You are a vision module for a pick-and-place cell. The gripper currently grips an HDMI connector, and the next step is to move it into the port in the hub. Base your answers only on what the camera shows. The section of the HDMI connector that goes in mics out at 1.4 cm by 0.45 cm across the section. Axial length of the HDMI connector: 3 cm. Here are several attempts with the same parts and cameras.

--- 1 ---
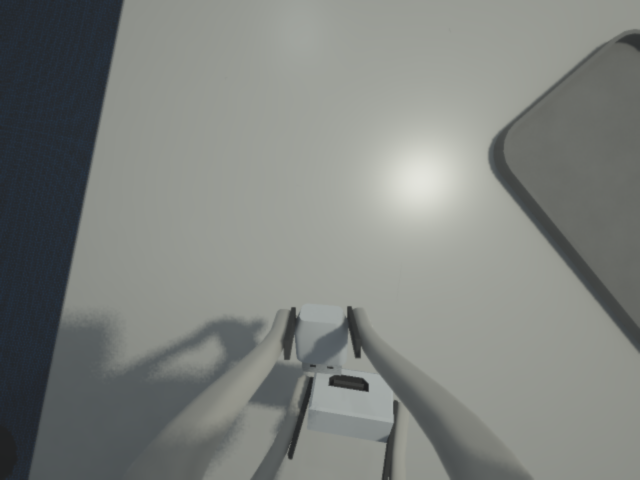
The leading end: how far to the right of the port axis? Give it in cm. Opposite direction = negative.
-1.0

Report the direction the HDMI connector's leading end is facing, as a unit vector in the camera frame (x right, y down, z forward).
[0.02, 0.80, 0.60]

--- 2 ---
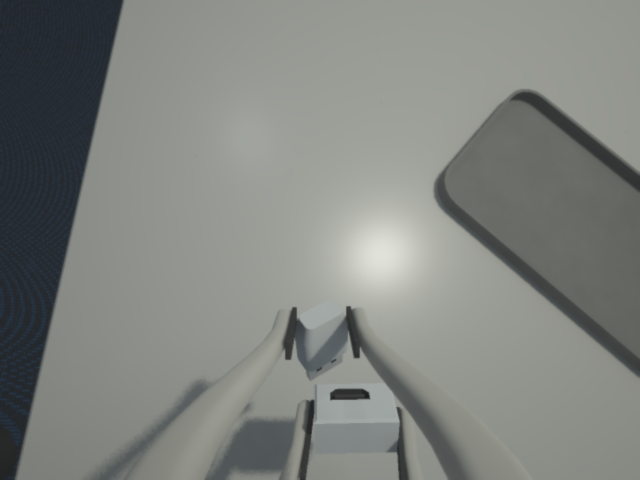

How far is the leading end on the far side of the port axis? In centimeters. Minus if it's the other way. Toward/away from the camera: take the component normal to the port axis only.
0.0

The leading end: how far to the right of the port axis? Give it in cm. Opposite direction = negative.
-1.0

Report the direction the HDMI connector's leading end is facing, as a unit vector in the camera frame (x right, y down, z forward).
[0.03, 0.78, 0.62]

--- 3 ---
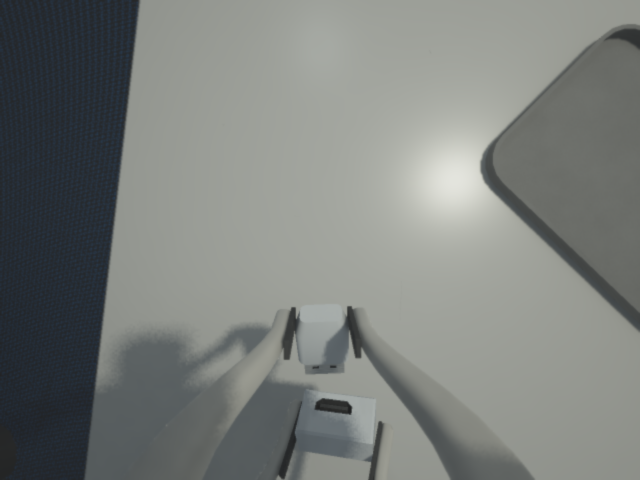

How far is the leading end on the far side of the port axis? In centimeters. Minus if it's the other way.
0.0

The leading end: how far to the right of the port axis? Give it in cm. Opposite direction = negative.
-0.2

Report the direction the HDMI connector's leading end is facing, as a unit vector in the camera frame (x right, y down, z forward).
[0.05, 0.80, 0.59]

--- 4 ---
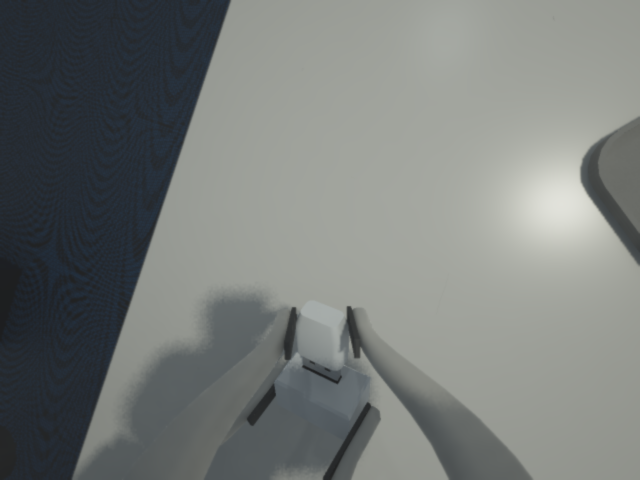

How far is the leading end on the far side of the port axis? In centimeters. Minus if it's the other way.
0.0

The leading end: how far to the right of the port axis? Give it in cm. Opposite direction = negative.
0.0

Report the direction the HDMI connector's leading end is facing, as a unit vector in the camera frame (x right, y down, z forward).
[0.02, 0.80, 0.61]

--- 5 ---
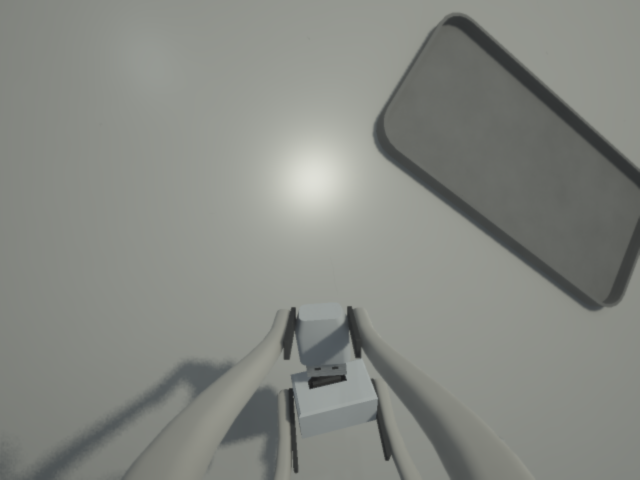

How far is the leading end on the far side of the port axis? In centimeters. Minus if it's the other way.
-0.4

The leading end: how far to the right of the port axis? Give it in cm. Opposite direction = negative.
0.0

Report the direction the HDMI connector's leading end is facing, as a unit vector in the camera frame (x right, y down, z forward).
[0.09, 0.83, 0.55]

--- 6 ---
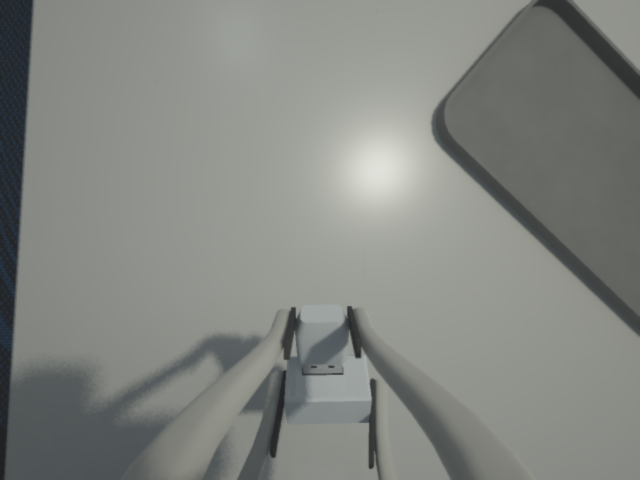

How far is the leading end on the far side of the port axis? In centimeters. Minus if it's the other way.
0.0

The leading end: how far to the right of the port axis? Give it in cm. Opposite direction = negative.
0.0

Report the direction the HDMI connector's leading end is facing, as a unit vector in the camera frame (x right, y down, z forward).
[0.02, 0.80, 0.60]

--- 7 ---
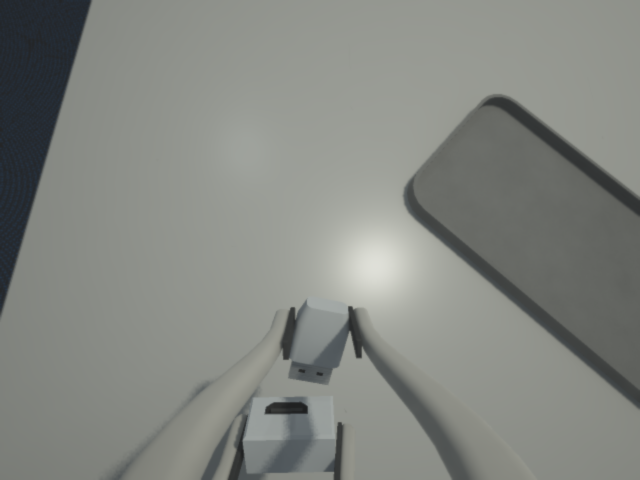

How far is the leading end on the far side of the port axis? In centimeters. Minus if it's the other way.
0.2

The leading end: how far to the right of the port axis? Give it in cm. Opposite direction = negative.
0.8

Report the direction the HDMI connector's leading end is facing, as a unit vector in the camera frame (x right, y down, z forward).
[-0.22, 0.91, 0.34]

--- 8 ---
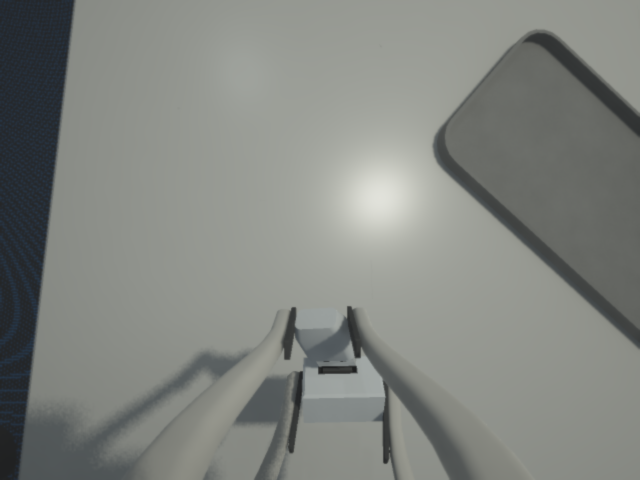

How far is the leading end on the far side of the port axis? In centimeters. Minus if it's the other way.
-0.2

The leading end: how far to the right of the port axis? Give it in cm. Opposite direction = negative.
0.0

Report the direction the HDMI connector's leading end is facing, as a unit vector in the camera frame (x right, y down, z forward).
[0.27, 0.67, 0.69]
